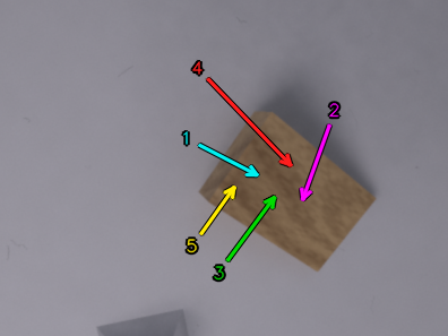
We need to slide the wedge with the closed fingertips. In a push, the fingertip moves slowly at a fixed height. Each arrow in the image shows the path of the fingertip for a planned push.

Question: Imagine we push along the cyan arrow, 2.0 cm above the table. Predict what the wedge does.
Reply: It slides along with almost no turn.
